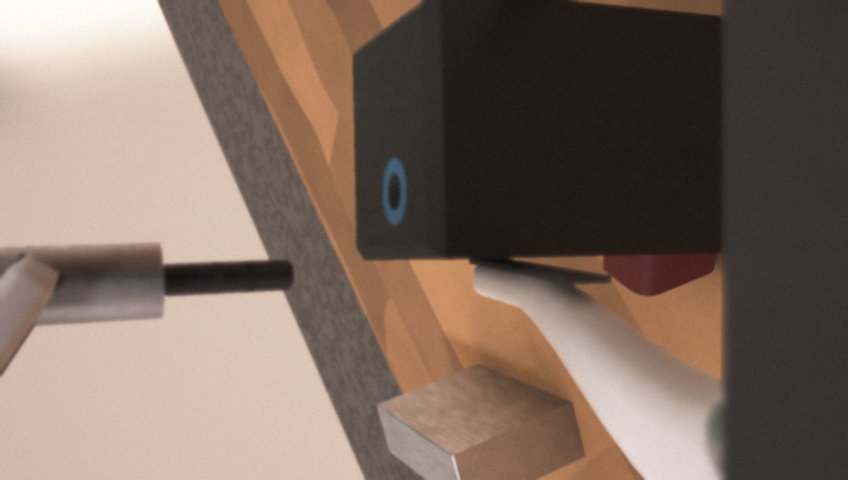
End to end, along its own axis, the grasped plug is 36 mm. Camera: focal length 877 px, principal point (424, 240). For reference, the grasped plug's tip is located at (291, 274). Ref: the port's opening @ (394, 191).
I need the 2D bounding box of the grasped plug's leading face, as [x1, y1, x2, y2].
[289, 263, 294, 285]
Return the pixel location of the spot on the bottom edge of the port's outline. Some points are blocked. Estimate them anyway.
(394, 210)
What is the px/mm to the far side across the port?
3.1
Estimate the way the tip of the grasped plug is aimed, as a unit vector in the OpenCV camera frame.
[0.93, -0.03, 0.37]
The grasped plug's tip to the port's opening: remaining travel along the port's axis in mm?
10.9 mm
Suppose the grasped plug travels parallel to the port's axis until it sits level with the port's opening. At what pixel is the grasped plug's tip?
(384, 271)
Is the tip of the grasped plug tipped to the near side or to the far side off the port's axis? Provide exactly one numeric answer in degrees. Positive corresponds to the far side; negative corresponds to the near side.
0
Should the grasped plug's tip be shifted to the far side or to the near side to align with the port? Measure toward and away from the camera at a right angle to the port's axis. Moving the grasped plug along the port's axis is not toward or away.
Near side
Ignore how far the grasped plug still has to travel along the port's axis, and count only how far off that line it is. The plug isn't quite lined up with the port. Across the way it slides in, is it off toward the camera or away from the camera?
away
